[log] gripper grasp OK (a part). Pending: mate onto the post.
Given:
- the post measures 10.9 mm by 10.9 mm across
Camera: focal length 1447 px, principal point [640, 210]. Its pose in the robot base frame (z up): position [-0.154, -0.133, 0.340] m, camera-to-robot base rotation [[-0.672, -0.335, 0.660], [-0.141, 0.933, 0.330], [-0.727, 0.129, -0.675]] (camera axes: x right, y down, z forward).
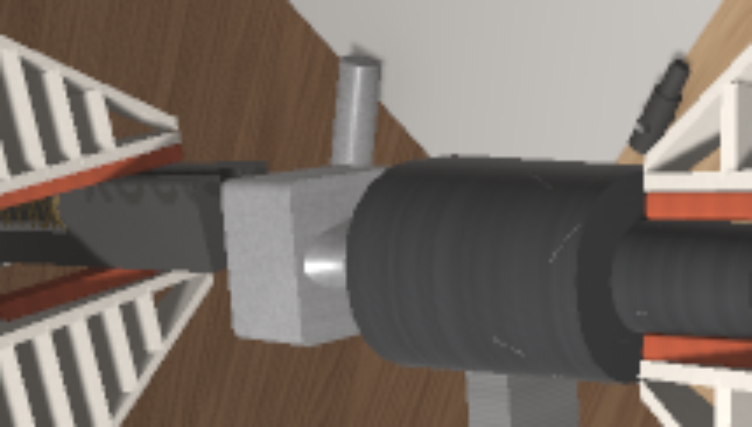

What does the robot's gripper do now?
Turn the part 8 degrees counterclockwise, as seen from its tail end. Shift the part 4 mm up in the image. Then guide it straight on.
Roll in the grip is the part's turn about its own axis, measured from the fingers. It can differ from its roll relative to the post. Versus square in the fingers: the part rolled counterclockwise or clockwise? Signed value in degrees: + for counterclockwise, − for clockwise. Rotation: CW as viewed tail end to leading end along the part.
9
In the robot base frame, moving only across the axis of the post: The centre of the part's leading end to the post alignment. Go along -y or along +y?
-y
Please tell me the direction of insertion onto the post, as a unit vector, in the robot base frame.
[0.94, 0.31, 0.16]
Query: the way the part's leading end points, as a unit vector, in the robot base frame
[0.94, 0.29, 0.17]
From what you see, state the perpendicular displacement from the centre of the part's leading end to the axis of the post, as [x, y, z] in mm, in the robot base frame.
[1.3, -3.3, -1.0]
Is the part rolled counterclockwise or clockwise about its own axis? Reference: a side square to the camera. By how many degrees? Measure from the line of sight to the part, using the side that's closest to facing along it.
counterclockwise, 12 degrees
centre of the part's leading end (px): [289, 248]
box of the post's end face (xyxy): [194, 160, 283, 272]
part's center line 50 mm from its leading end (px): [636, 272]
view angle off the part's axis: 39 degrees
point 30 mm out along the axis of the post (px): [415, 218]
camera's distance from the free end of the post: 17.9 cm
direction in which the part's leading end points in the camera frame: [-0.80, -0.03, 0.60]
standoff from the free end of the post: 10 mm
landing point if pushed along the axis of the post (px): [236, 246]
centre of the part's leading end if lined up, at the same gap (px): [293, 216]
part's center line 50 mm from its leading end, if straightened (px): [632, 259]
